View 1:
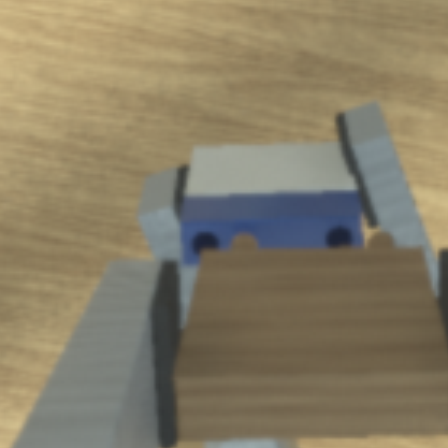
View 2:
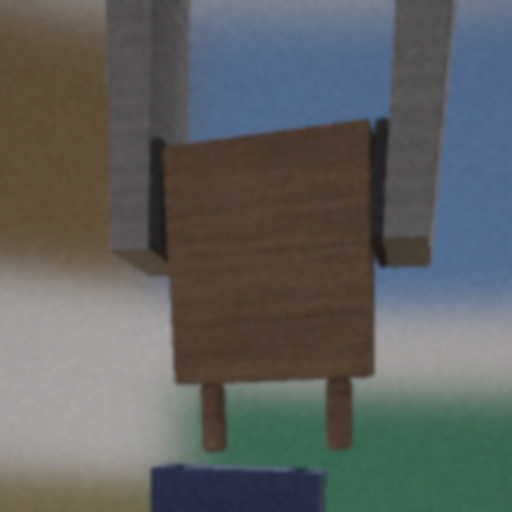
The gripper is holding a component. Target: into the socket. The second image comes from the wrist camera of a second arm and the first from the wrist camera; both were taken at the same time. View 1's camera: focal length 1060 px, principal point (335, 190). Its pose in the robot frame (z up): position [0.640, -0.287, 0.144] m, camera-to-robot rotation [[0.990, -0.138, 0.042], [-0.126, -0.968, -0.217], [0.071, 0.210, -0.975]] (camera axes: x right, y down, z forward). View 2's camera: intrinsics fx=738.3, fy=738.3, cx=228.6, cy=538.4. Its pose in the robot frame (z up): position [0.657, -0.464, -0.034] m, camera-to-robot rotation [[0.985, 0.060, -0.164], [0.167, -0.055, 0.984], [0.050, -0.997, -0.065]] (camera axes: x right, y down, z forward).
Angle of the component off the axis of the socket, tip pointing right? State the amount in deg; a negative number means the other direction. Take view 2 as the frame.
3

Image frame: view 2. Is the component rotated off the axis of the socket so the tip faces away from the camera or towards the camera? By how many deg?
0°

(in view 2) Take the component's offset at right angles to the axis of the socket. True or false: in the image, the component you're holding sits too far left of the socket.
False
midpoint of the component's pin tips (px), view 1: (312, 242)
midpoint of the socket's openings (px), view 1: (272, 242)
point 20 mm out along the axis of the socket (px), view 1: (274, 293)
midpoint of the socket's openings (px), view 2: (238, 467)
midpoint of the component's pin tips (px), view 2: (275, 450)
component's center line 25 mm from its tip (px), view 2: (272, 303)
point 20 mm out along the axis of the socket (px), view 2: (239, 352)
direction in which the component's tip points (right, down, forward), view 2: [0.04, 0.98, 0.19]
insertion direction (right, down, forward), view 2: [-0.01, 0.98, 0.19]
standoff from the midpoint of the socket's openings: 3.2 mm
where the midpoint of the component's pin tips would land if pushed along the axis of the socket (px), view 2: (275, 468)
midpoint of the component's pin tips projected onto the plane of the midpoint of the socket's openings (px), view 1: (311, 235)
